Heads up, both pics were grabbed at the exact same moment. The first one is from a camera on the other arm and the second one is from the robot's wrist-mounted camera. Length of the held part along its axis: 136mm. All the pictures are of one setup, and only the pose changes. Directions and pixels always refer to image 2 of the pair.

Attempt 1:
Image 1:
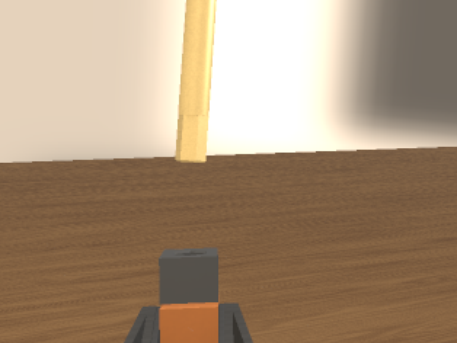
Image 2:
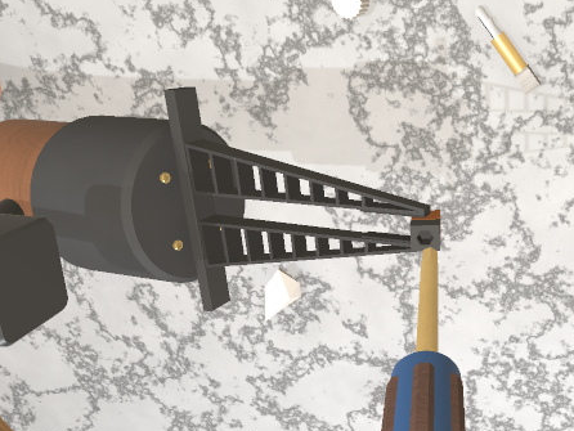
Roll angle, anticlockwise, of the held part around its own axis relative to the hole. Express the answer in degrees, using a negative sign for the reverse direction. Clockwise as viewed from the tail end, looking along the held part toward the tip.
23

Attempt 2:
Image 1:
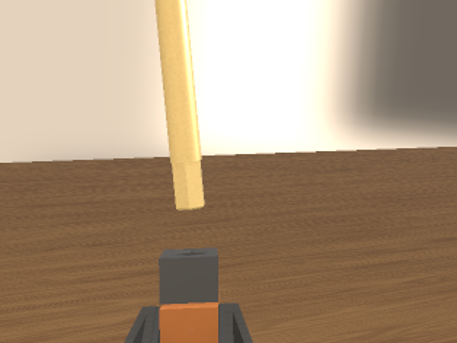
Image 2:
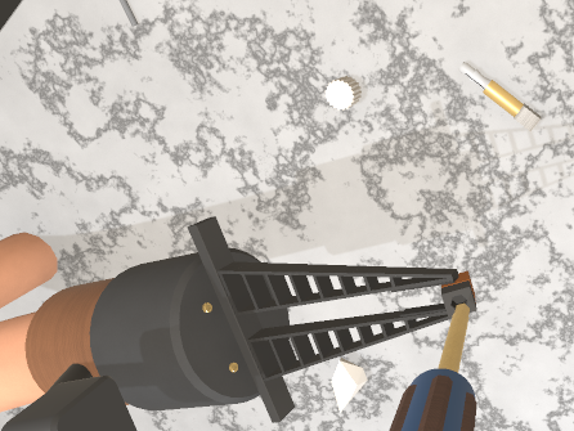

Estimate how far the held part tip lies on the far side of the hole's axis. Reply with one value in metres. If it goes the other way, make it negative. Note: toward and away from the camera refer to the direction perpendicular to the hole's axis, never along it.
0.000

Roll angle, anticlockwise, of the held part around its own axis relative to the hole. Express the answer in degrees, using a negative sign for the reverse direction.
-1

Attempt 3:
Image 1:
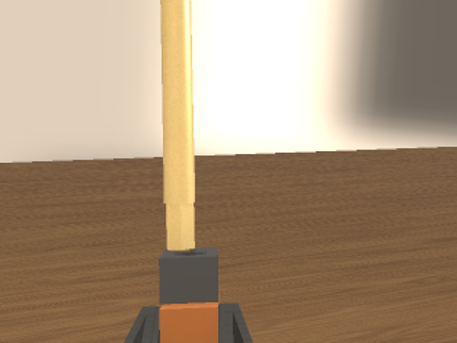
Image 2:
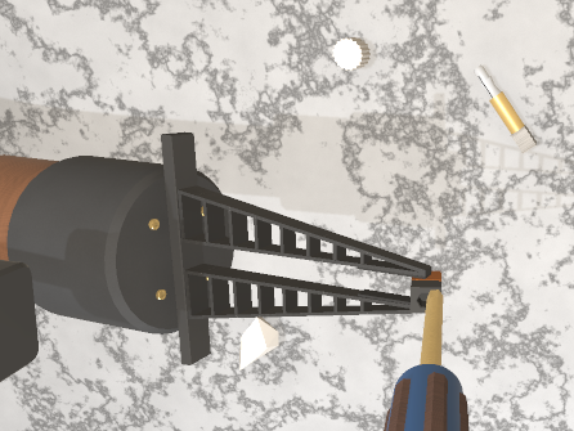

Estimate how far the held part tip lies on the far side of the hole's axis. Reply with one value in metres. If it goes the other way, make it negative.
-0.002

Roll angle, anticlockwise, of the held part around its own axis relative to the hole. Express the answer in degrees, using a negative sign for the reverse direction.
7

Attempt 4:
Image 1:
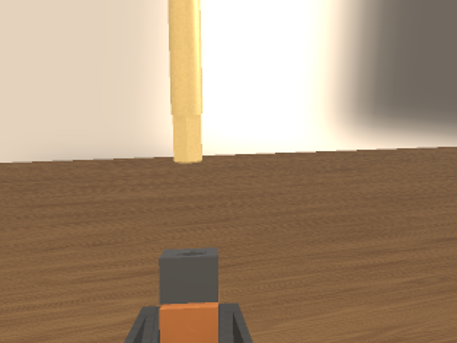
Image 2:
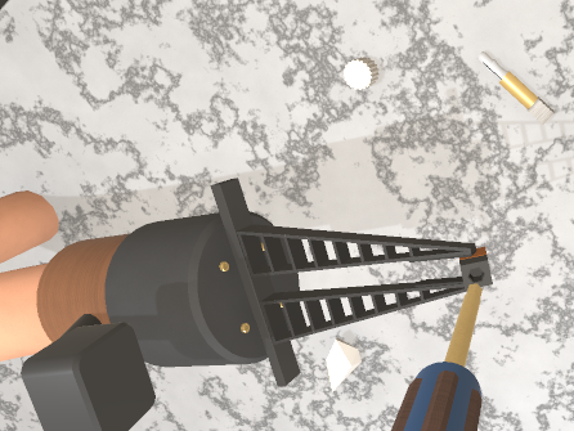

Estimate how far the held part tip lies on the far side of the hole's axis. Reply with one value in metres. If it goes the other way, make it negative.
0.000

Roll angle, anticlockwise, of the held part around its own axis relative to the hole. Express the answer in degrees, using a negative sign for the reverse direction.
0

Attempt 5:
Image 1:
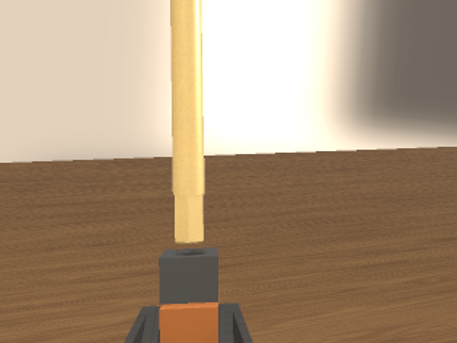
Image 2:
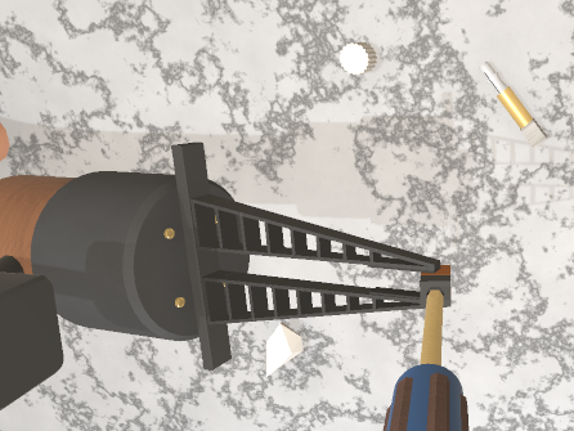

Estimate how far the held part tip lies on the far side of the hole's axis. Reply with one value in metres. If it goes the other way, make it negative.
0.000

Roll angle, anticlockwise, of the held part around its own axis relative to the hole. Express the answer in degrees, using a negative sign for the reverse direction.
0

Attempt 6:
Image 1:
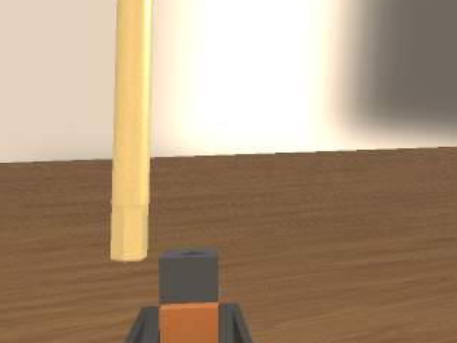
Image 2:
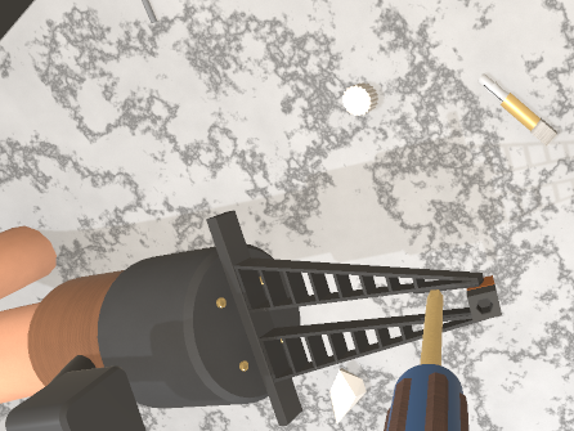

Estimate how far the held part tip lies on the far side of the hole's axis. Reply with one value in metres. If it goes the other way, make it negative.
-0.006

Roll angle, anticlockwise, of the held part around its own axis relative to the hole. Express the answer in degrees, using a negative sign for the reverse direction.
-10
